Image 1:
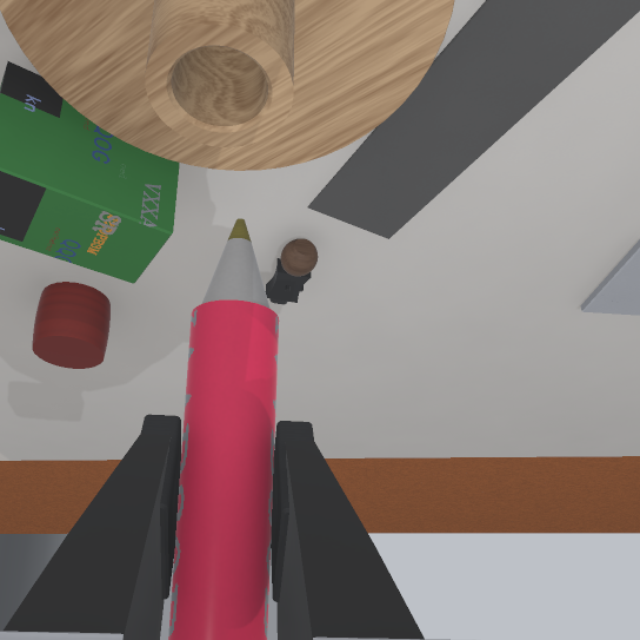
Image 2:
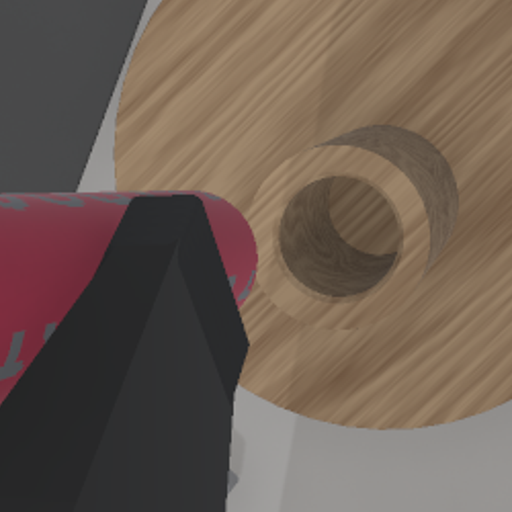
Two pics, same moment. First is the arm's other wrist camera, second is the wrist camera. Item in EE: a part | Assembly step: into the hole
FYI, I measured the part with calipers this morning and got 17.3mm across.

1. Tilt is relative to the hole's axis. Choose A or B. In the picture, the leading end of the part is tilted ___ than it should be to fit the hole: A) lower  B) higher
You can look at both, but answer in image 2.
A
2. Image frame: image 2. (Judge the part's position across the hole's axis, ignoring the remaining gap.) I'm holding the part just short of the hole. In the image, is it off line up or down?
up
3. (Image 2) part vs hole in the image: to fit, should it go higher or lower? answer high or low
low
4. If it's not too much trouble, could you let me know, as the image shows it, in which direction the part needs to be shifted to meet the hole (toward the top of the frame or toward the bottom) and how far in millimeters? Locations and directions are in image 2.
Toward the bottom of the frame, 4 mm
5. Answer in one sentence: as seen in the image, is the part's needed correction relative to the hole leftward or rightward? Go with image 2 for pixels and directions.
Its needed correction is rightward.
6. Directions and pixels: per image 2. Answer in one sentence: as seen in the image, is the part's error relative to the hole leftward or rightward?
Its error is leftward.
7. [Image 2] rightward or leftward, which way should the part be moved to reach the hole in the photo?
rightward
